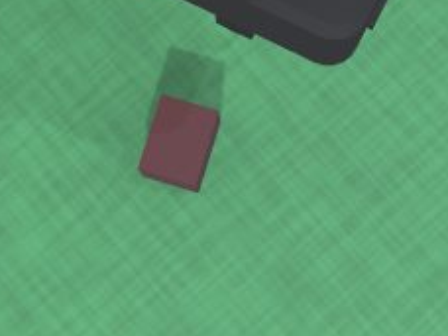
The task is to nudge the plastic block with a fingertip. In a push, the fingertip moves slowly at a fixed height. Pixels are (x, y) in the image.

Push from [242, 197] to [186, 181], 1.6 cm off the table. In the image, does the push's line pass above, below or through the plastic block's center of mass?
Below it

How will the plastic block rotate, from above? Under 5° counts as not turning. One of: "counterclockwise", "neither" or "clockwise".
clockwise
